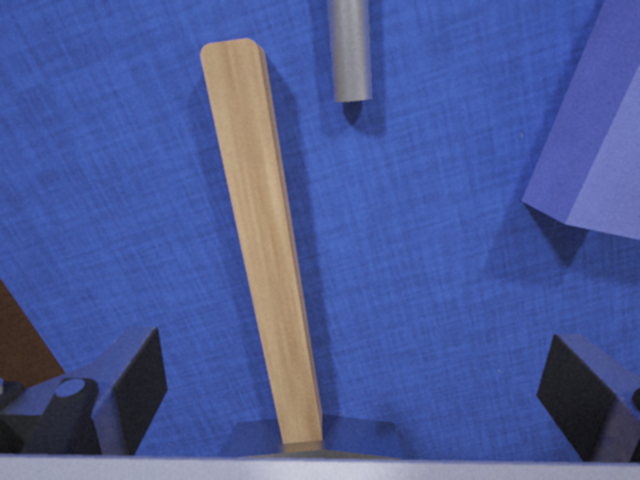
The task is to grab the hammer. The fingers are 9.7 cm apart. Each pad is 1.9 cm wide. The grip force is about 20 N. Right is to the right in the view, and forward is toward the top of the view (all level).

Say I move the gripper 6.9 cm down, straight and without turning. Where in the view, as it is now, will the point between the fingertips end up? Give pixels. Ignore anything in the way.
[340, 255]

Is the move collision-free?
Yes
